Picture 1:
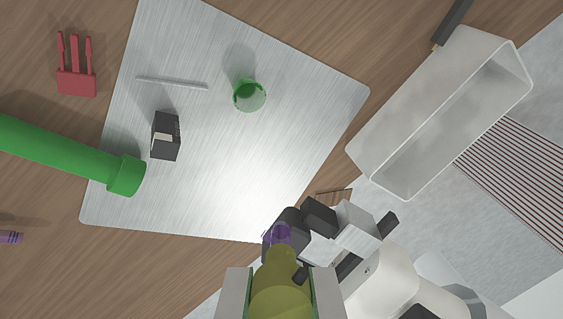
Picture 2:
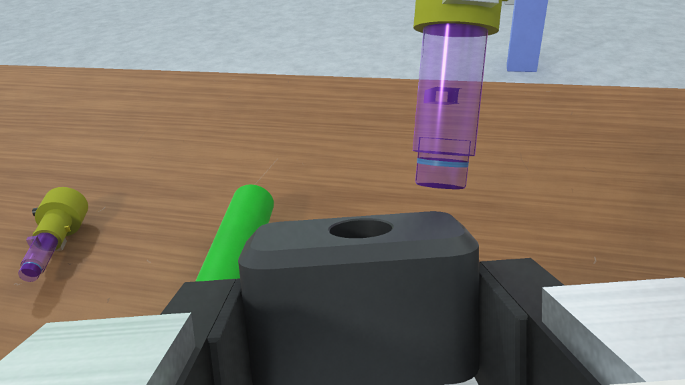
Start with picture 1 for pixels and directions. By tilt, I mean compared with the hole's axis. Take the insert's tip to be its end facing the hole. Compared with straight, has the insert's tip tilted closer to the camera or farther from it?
Farther from the camera.
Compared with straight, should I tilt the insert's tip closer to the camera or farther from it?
Closer to the camera.
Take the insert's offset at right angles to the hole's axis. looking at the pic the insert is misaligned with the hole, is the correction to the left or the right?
to the right
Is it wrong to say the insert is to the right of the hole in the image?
Yes
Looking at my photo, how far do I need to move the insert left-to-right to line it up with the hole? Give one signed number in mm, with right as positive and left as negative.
+3 mm
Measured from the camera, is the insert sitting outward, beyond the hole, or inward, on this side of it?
Inward
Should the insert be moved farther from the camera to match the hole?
Yes
